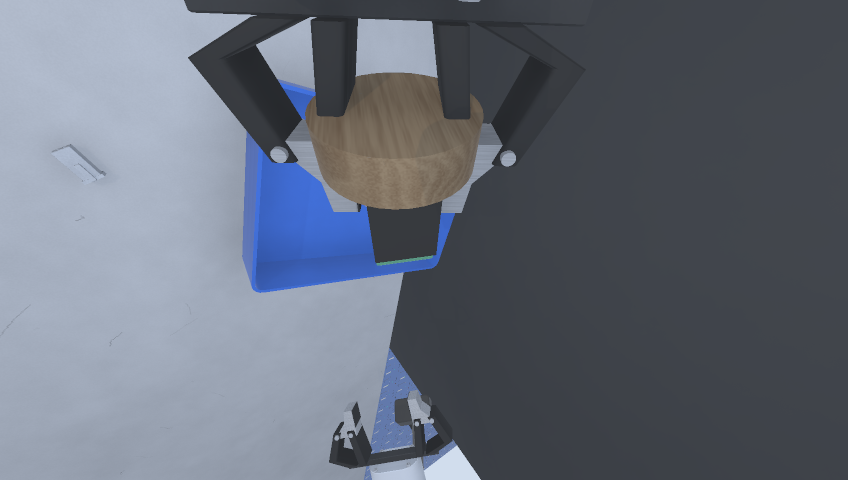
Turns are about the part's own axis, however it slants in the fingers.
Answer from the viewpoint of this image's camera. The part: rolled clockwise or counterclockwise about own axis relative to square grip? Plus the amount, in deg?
10° counterclockwise

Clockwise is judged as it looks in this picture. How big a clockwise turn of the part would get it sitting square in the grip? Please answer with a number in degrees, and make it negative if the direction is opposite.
10

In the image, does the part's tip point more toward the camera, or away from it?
away

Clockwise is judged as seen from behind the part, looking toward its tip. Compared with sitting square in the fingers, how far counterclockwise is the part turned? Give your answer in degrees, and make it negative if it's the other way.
10

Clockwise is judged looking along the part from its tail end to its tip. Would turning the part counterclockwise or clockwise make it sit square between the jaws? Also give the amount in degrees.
10° clockwise
